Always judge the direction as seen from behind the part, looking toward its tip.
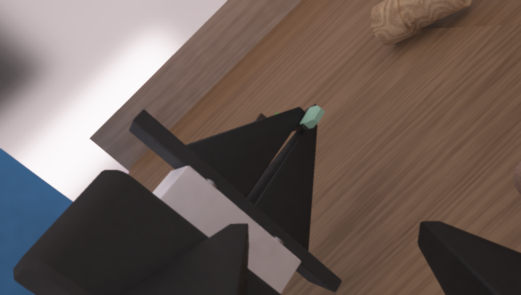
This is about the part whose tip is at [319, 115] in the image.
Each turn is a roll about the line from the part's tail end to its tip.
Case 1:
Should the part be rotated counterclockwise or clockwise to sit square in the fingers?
Counterclockwise
